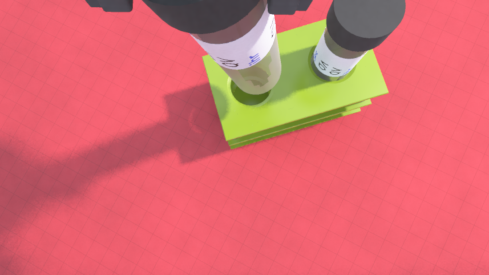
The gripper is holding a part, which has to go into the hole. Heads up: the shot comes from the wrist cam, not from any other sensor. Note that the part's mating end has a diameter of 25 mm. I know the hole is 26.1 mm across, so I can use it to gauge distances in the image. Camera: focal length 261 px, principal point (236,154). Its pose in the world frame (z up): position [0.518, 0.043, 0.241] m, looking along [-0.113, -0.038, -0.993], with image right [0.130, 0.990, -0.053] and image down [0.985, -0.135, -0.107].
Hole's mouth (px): (250,84)
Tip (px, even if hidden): (256,70)
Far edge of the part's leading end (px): (257,48)
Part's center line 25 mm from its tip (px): (248,53)
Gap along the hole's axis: 28.6 mm
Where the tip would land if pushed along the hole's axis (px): (255,89)

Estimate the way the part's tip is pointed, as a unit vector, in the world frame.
[-0.11, 0.18, -0.98]

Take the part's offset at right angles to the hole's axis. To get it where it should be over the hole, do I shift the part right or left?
left

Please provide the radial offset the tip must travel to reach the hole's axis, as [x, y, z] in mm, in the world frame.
[-3.8, -2.5, 0.0]

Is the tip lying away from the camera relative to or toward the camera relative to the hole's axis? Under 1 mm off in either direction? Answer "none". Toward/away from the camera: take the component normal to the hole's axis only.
Toward

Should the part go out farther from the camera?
Yes

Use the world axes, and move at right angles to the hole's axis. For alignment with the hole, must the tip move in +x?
No

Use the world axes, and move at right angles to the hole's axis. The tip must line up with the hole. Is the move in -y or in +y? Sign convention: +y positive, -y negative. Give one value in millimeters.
-2.5

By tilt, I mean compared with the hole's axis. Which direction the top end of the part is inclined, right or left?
It is inclined to the left.

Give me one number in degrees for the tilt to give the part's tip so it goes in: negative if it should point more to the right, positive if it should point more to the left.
+9°

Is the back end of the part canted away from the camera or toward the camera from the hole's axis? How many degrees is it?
Toward, 8°
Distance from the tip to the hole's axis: 4.6 mm
